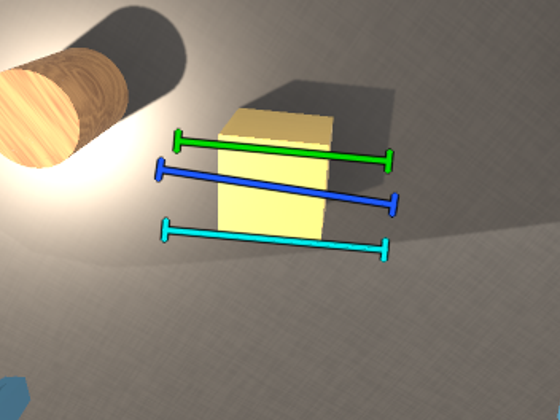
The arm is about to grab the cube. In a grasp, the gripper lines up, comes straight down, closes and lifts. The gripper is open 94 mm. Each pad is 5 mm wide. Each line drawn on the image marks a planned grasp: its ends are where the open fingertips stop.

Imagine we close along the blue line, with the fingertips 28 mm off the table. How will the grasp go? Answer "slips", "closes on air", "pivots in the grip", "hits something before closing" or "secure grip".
secure grip
